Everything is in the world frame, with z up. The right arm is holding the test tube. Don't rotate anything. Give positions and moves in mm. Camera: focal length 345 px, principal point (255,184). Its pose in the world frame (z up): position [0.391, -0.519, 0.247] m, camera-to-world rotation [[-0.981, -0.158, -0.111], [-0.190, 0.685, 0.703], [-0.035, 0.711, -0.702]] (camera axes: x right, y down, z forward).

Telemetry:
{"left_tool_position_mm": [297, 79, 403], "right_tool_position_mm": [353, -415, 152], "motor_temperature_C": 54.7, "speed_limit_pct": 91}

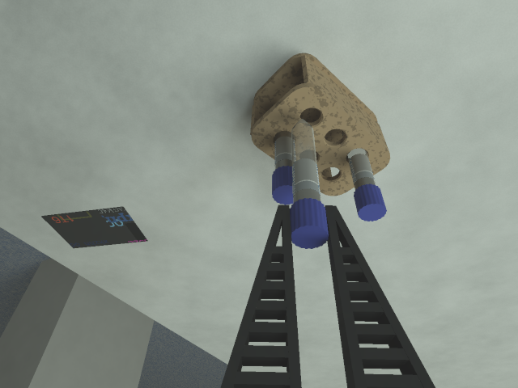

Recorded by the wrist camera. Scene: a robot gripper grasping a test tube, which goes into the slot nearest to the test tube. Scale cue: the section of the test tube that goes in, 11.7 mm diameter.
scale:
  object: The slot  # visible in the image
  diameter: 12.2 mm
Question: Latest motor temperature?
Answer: 54.7 C

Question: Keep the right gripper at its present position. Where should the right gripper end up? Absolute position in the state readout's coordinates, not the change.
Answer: [353, -415, 152]

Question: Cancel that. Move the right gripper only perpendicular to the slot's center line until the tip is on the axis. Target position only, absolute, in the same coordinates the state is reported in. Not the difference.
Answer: [348, -416, 152]
